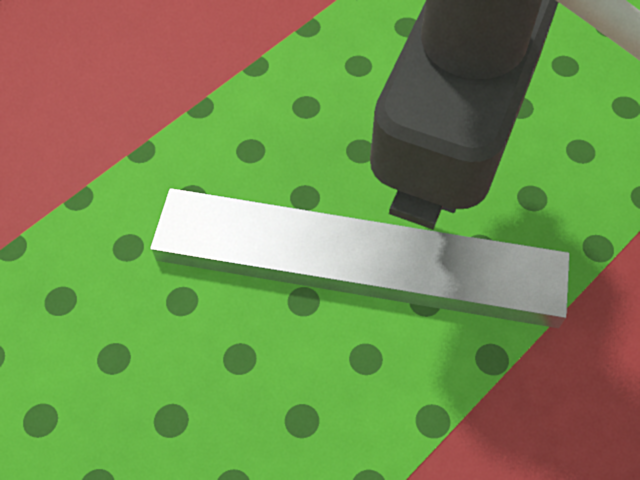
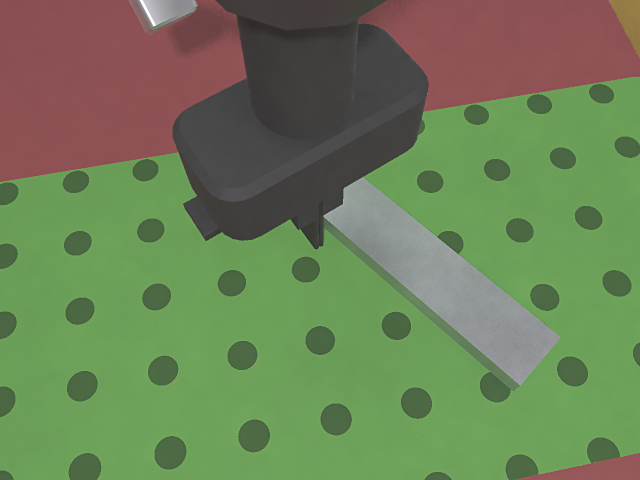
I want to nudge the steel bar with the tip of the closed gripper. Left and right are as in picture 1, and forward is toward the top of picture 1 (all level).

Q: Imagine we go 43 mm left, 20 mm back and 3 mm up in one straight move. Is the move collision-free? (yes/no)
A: yes
